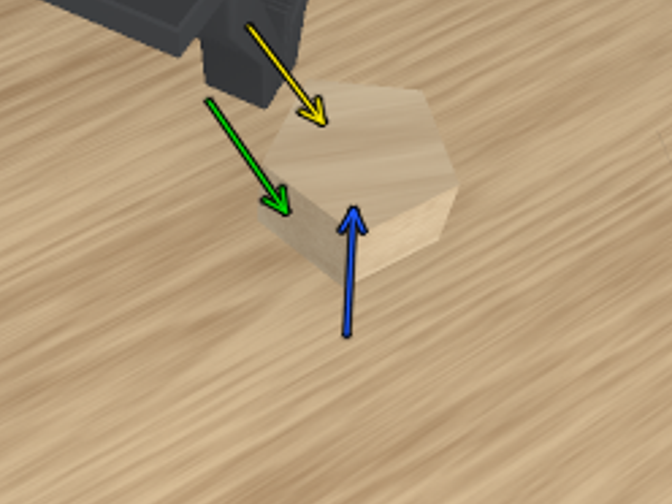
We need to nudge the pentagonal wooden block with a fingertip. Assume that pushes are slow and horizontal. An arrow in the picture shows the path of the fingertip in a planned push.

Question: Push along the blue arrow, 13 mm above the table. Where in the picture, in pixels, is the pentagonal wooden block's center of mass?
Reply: [354, 177]

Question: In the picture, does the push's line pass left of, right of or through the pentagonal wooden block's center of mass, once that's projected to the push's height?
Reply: Through it

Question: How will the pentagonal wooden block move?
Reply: It slides along with almost no turn.
